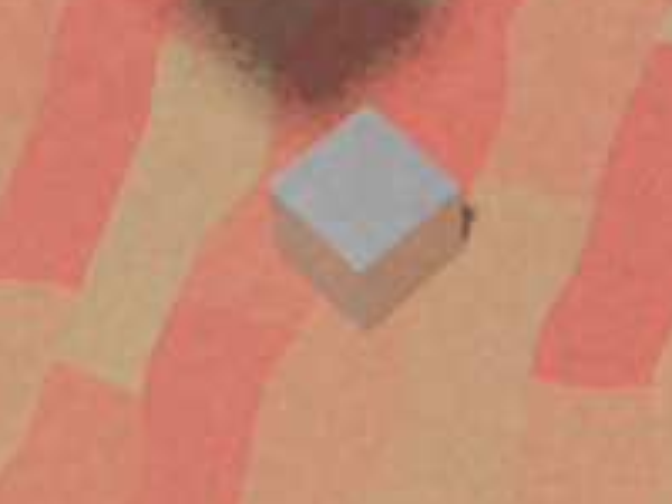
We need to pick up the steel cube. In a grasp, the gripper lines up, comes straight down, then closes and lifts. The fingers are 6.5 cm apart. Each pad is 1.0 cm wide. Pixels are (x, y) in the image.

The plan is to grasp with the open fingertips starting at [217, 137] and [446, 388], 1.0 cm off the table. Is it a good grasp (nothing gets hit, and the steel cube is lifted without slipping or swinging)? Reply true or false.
true
